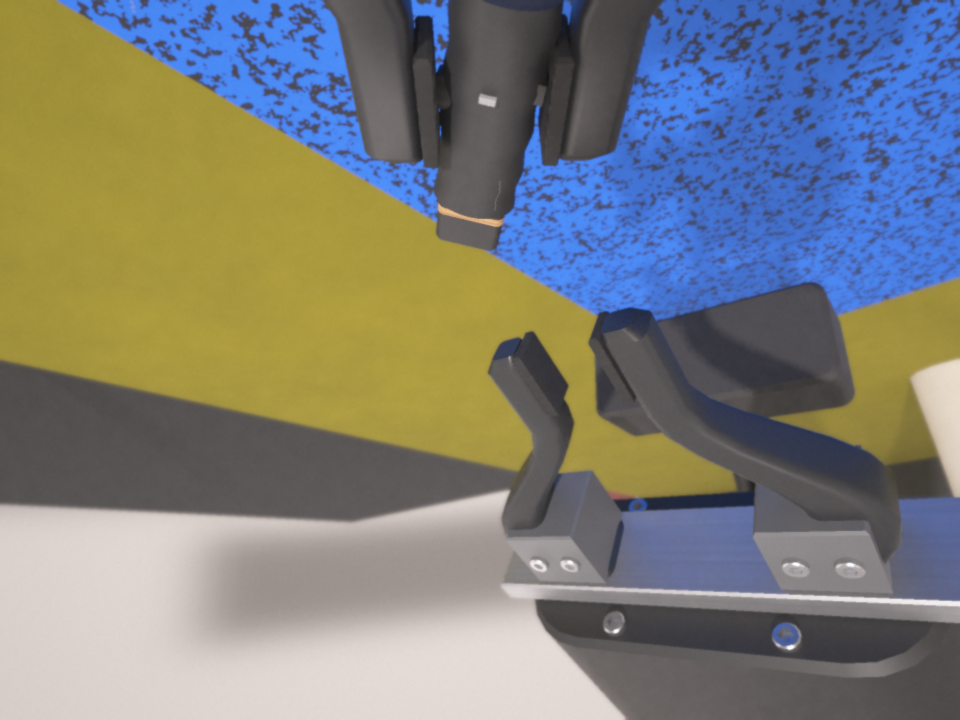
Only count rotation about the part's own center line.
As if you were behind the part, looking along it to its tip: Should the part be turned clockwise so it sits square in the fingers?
no

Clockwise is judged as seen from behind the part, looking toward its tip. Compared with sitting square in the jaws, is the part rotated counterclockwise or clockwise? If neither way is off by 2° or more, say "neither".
clockwise

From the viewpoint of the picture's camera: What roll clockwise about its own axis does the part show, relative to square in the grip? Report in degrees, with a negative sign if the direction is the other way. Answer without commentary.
12.4

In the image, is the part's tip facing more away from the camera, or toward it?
away
